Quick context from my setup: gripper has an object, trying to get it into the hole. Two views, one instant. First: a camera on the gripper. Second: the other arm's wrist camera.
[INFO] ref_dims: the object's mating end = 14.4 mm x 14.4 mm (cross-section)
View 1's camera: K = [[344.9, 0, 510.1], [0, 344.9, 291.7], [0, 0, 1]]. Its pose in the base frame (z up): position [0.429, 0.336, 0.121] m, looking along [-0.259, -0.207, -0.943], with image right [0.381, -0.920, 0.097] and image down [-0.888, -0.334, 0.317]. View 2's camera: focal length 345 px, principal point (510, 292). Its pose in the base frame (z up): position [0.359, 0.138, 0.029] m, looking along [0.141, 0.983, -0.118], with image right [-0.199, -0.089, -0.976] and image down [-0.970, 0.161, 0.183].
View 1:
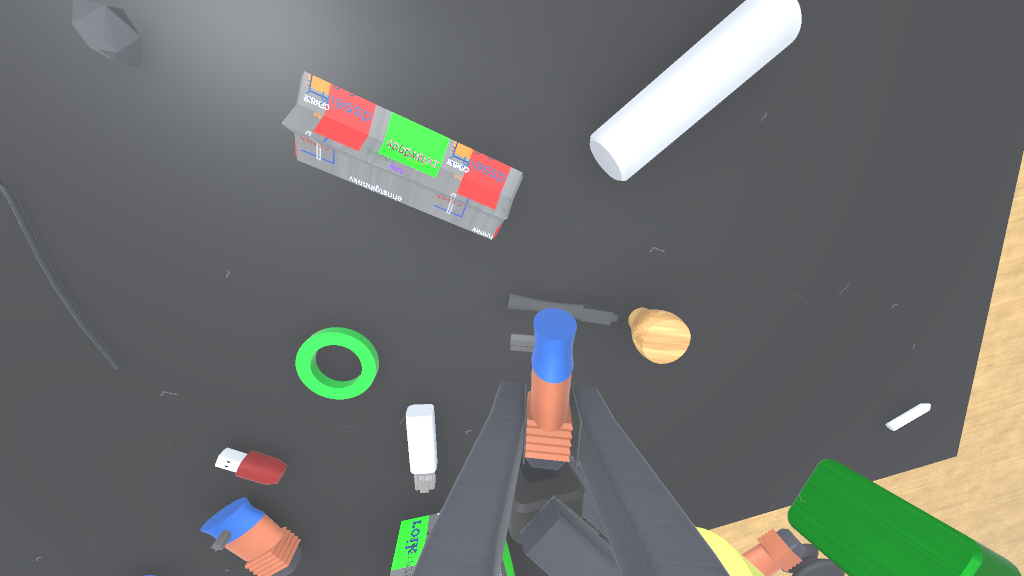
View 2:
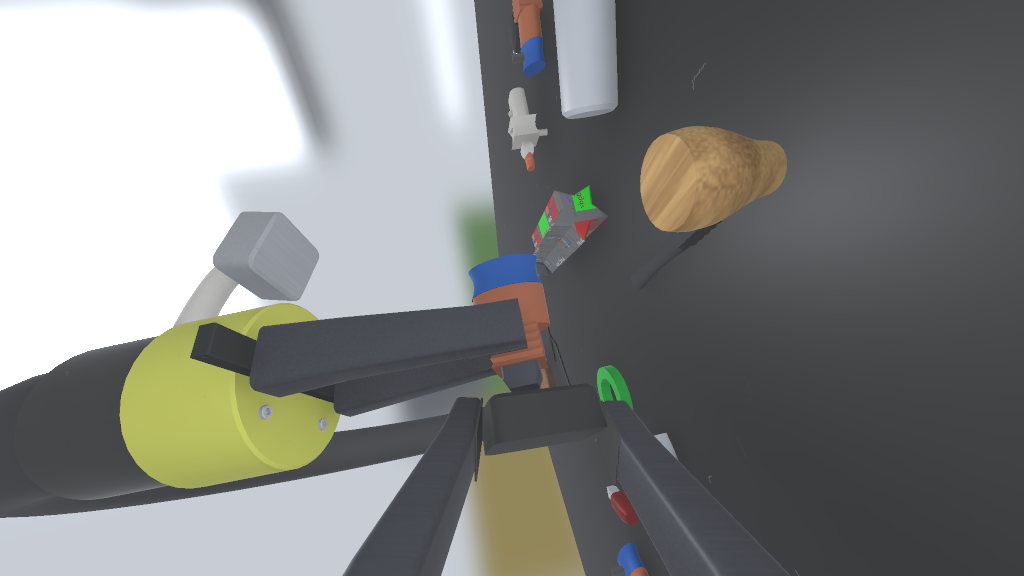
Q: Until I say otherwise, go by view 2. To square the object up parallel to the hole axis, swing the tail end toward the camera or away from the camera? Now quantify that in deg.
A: Away, 2.3 degrees

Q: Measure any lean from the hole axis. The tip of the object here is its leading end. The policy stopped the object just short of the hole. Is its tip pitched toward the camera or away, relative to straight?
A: Its tip is pitched away from the camera.

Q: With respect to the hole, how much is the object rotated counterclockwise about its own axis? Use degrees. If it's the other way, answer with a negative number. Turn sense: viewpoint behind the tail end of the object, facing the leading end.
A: -22.8

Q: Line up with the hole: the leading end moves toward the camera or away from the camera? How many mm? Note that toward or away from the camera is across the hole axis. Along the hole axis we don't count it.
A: Away, 2.1 mm

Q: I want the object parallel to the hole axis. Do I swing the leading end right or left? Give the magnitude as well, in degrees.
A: Right, 0.6 degrees

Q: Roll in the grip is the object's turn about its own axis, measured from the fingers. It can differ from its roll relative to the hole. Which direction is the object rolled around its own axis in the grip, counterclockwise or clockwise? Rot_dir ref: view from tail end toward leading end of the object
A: Clockwise

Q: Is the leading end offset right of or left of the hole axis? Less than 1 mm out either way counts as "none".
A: none

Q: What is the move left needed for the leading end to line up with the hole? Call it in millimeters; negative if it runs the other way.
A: -0.5
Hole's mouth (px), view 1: (539, 464)
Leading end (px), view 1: (545, 458)
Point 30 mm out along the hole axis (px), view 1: (540, 397)
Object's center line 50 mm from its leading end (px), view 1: (553, 340)
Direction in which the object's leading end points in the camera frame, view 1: [-0.03, 0.96, 0.26]
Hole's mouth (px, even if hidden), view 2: (528, 398)
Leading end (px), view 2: (525, 388)
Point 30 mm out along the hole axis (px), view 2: (514, 328)
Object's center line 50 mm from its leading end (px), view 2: (504, 278)
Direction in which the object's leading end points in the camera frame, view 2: [0.17, 0.86, -0.48]
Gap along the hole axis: 3.1 mm
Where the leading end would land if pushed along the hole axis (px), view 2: (526, 396)
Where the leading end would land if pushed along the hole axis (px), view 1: (544, 464)

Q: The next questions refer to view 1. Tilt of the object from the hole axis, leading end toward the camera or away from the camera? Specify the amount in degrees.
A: Toward, 0.8 degrees
